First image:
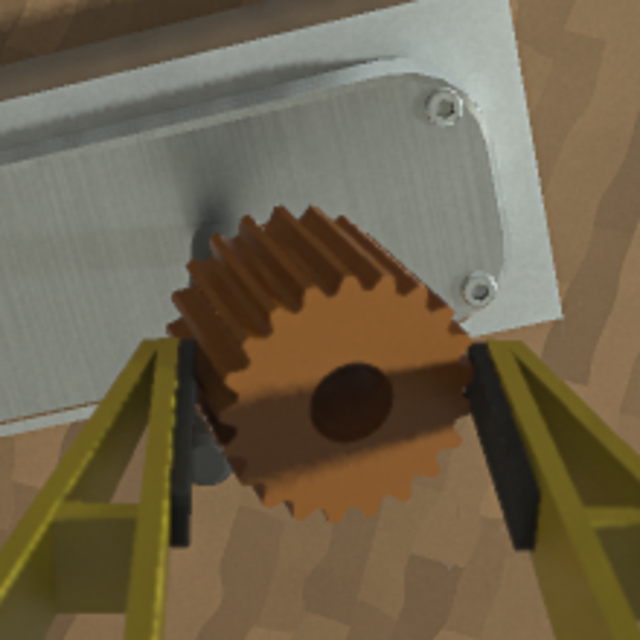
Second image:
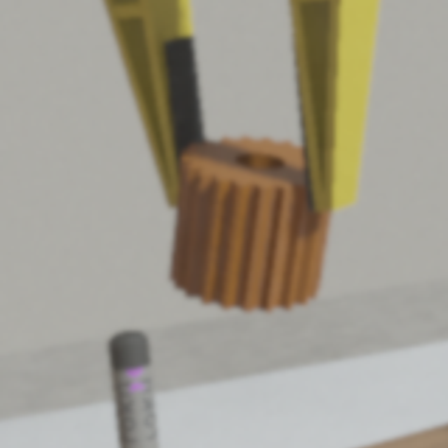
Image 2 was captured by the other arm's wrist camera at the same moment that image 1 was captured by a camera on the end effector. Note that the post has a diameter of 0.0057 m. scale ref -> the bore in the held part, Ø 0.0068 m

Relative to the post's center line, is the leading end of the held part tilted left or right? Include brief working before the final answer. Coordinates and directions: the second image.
Leading end at (243, 282)
10 mm back along its center line: (253, 211)
If it were straight, that would be at (238, 208)
The difference has a component of 14.5 px right
At about 7.51 px/mm, that's 14.5 / 7.51 = 1.9 mm
Its back end leans asin(1.9 / 10) = 11° that way, so its leading end points left
Answer: left
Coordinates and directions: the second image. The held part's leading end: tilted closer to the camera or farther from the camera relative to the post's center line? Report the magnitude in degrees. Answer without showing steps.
farther, 12°
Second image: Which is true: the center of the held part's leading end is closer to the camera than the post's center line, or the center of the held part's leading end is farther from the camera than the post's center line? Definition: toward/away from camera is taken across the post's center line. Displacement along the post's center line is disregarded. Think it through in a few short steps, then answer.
The second image: leading end at (243, 282), post at (127, 333)
The first image: leading end at (282, 318), post at (205, 464)
Let g be the gap along the axis, d the offset away from the second image's camera, and s the offset to the right in the second image
s ≈ 16.4 mm
In the second image it looks 4.7 mm out along the axis: 0.98 g + 0.2 d - 0.01 s = 4.7
In the first image it looks 6.3 mm across the axis (right is positive): -0.74 d + 0.68 s = 6.3
Solving: g = 3.6 mm, d = 6.6 mm
Answer: farther
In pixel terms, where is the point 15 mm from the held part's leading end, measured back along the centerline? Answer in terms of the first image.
(343, 393)
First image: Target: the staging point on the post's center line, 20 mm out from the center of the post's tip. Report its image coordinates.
(201, 587)
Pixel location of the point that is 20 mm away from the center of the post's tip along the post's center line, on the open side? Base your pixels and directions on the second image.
(111, 182)
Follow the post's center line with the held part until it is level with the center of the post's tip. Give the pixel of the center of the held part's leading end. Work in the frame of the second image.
(245, 308)
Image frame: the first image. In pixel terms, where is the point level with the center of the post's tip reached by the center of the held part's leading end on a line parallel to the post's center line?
(281, 303)
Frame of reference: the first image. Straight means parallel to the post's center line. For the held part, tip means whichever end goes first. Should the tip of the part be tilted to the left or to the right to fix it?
The tip should be tilted to the right.
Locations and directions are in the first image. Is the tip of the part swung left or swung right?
It's swung left.
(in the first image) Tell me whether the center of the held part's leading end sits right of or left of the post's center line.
right
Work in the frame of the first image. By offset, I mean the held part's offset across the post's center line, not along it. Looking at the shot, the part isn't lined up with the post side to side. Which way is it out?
Right
